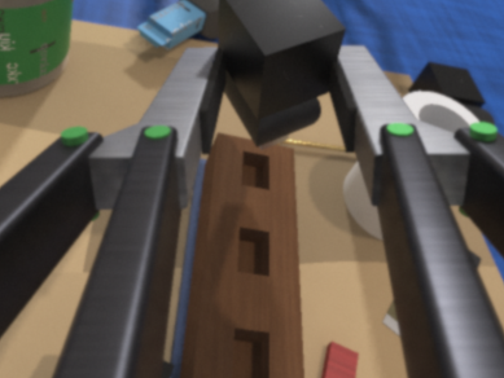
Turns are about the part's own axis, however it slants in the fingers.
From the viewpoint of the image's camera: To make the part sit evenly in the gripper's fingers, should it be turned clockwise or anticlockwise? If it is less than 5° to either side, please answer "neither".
Clockwise
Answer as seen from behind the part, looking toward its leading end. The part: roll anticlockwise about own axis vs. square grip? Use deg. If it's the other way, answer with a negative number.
+28
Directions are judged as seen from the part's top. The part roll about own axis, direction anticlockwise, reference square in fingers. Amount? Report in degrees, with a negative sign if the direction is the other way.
+28
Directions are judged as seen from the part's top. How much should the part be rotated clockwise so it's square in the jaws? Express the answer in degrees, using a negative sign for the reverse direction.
+28
